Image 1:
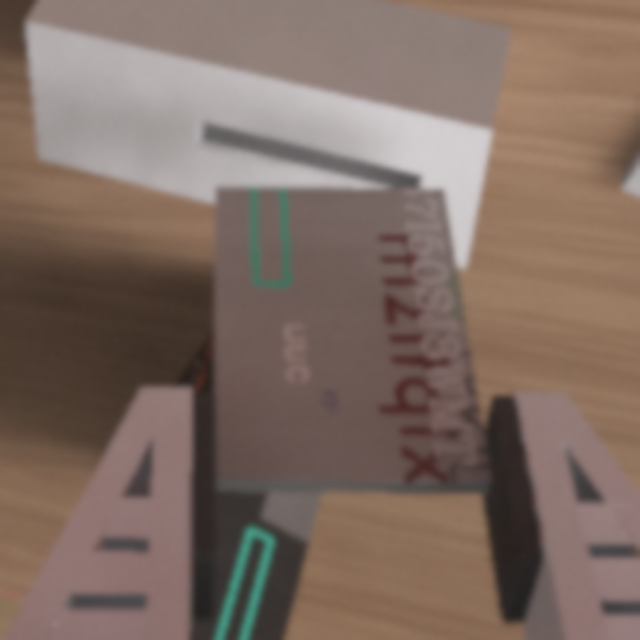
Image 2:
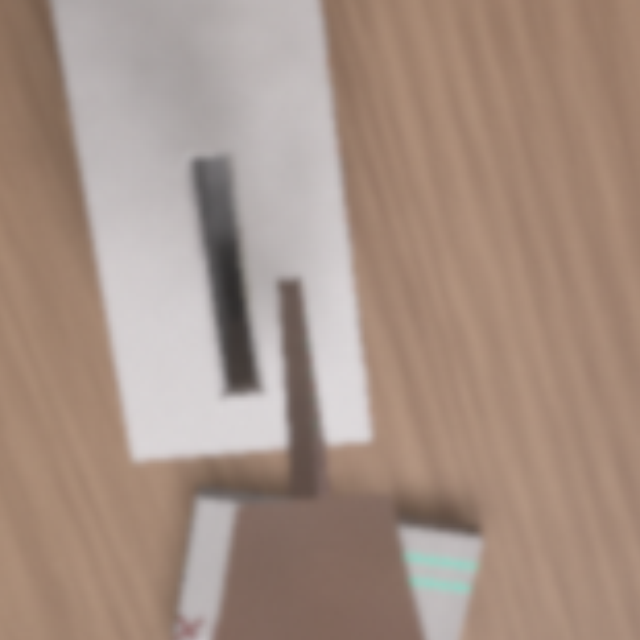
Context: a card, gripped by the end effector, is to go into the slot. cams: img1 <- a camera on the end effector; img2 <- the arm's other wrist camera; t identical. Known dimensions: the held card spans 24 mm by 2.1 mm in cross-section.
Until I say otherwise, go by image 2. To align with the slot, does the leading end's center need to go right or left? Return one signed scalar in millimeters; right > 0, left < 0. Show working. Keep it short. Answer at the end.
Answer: Leading end at (302, 366), slot at (225, 278)
Gap along the axis ≈ 8.9 mm
Pushed straight in, it lands at (300, 312)
Its miss has a component of 75.1 px right
Scale that way ≈ 10.51 px/mm
Offset = 75.1 / 10.51 = 7.1 mm
Answer: -7.1
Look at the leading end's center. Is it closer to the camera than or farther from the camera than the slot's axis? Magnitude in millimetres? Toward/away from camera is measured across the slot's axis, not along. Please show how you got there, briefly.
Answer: Image 2: leading end at (302, 366), slot at (225, 278)
Image 1: leading end at (329, 192), slot at (305, 160)
Let g be the gap along the axis, d the offset away from image 2's camera, and s the offset to the right in image 2
s ≈ 7.1 mm
In image 2 it looks 7.5 mm out along the axis: 0.52 g + 0.85 d - 0.04 s = 7.5
In image 1 it looks 2.3 mm out along the axis: 0.77 g - 0.02 d - 0.63 s = 2.3
Solving: g = 8.9 mm, d = 3.7 mm
Answer: farther, 3.7 mm
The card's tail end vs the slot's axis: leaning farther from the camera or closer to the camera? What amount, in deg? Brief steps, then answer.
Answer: If it were straight, the card would be seen about 34° from end-on
It's seen about 51° from end-on
Its tail end leans 51 - 34 = 17° farther from the camera, so its leading end points closer to the camera
Answer: farther, 17°
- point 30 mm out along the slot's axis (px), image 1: (230, 391)
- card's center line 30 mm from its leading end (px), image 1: (351, 465)
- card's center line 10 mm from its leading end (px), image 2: (309, 460)
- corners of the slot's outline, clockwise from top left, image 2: (189, 161), (226, 157), (259, 389), (224, 392)
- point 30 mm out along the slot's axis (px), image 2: (217, 481)
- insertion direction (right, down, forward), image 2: [0.05, -0.34, 0.94]
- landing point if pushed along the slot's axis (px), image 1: (348, 130)
